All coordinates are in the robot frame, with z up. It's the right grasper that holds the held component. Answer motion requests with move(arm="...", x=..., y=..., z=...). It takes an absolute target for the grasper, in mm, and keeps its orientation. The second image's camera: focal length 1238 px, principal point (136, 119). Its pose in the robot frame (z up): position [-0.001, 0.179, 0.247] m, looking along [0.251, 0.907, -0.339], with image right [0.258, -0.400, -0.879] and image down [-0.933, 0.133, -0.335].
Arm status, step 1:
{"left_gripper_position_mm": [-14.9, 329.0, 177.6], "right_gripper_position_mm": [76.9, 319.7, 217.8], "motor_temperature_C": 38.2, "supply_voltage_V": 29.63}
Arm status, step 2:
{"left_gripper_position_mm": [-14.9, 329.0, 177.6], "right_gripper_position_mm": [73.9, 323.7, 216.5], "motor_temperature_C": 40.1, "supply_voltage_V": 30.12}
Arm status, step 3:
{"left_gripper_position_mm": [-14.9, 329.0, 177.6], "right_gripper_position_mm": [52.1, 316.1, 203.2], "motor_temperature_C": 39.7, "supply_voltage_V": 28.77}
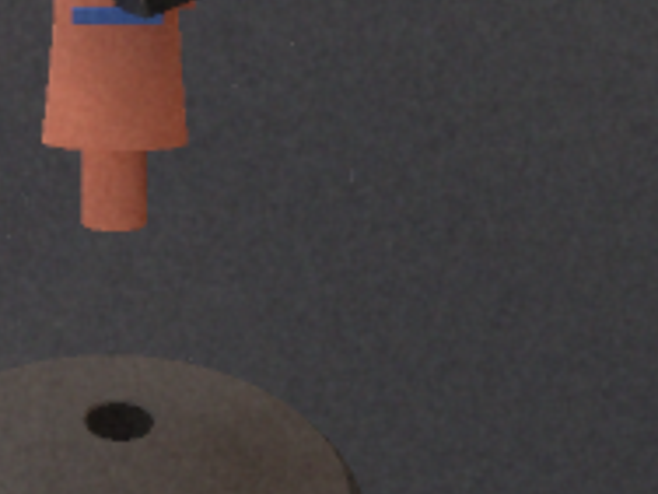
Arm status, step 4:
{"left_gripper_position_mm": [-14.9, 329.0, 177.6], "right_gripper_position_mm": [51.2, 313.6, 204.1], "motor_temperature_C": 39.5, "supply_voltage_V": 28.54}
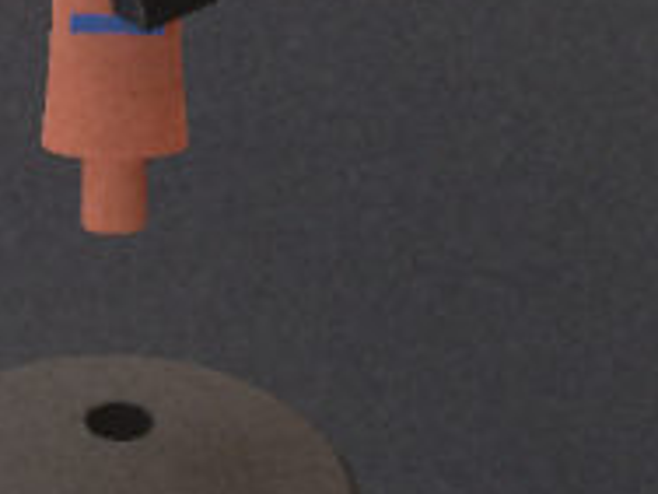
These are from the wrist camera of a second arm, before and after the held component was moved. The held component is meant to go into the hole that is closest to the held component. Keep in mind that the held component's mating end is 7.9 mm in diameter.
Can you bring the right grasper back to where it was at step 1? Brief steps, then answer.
Now at [51.2, 313.6, 204.1]
Move by [25.7, 6.1, 13.7]
x: 51.2 + 25.7 = 76.9
y: 313.6 + 6.1 = 319.7
z: 204.1 + 13.7 = 217.8
Answer: move(arm="right", x=76.9, y=319.7, z=217.8)
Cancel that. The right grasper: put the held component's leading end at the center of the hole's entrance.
move(arm="right", x=29.2, y=326.9, z=191.0)
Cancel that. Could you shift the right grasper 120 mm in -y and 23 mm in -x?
move(arm="right", x=28.2, y=193.6, z=204.1)
